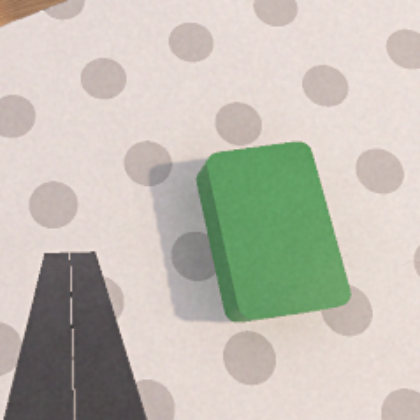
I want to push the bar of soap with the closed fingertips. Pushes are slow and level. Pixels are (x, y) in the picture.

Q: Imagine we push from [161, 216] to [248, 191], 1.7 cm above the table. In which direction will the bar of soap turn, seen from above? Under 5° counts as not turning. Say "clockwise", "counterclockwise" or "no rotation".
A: clockwise
